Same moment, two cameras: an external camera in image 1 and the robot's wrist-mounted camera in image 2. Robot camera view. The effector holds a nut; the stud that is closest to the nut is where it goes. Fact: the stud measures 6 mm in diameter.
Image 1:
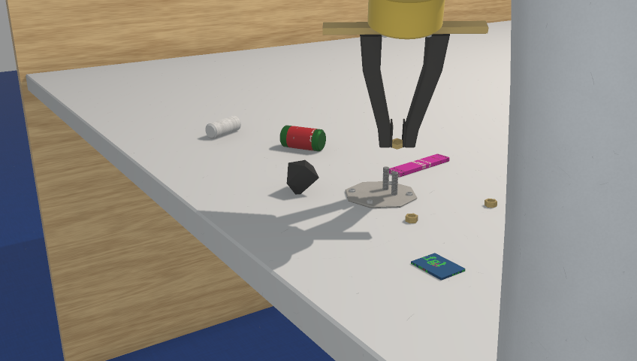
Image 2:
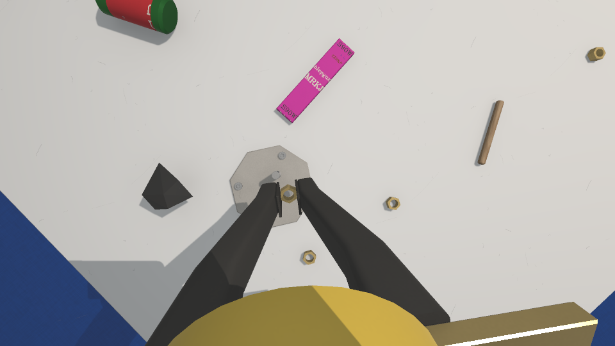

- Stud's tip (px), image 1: [395, 172]
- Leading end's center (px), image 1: [396, 146]
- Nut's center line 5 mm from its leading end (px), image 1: [397, 141]
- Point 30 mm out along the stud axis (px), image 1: [396, 140]
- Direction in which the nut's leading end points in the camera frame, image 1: [0.03, 0.78, 0.62]
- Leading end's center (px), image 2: [288, 192]
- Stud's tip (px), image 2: [287, 192]
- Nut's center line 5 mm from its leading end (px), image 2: [288, 195]
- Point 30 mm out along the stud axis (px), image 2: [287, 197]
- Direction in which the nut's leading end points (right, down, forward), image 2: [-0.09, -0.33, 0.94]
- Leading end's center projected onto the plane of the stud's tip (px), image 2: [289, 188]
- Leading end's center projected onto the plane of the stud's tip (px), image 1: [396, 171]
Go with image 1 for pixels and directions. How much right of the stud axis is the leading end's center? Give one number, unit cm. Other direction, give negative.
0.09
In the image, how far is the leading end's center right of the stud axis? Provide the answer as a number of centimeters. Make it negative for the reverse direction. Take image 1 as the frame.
0.09
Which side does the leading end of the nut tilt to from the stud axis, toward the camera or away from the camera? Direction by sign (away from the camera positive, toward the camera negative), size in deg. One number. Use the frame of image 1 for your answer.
18
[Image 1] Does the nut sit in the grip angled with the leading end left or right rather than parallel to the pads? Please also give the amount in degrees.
Can't tell exactly from this view: somewhere between 32° left and 10° right. I'd look again from closer, or from another side.
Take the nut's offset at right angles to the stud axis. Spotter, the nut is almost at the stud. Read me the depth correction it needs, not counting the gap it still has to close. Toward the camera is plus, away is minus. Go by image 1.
+2.7 mm
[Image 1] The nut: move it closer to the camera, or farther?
Closer
